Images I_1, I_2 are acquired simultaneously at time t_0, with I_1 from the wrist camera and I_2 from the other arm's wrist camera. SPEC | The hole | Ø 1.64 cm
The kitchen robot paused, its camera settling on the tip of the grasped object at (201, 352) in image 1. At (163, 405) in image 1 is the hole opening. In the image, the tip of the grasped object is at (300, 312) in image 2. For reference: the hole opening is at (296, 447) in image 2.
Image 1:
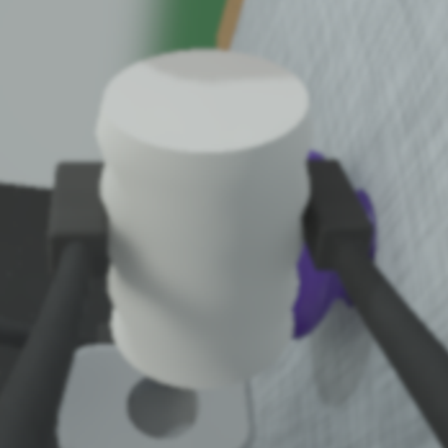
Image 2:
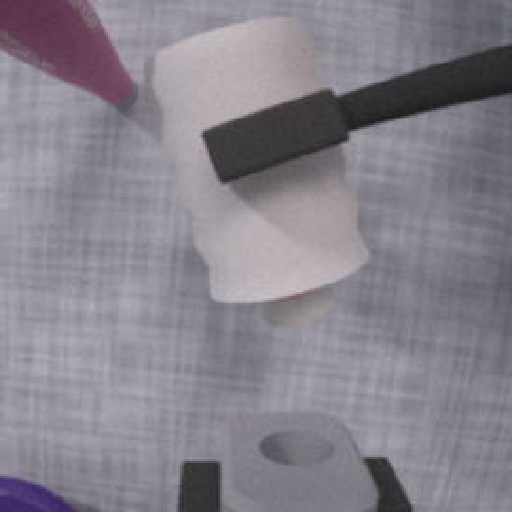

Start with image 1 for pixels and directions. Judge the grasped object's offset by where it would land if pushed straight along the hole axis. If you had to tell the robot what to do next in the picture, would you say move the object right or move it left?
I'd say move it left.
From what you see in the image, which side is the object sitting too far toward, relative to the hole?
The right
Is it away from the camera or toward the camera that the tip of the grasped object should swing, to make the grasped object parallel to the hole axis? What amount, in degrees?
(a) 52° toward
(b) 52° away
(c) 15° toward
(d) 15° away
d
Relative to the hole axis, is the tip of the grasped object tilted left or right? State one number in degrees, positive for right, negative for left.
+7
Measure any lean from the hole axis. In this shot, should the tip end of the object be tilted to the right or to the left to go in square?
It should be tilted to the left.
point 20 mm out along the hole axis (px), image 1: (169, 369)
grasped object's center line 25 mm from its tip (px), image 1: (204, 255)
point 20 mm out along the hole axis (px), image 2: (301, 359)
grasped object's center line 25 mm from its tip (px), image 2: (268, 195)
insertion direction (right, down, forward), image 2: [0.01, 0.93, 0.35]
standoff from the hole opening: 28.4 mm
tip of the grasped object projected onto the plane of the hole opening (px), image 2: (294, 435)
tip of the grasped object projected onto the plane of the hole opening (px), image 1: (188, 405)
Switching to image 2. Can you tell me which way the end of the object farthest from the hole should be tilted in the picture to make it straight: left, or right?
Right
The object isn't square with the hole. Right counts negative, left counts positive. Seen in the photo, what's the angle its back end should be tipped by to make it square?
-15°
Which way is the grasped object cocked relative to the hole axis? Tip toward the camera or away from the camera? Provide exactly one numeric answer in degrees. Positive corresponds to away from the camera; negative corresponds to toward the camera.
+6
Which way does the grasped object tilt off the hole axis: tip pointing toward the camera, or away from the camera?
away
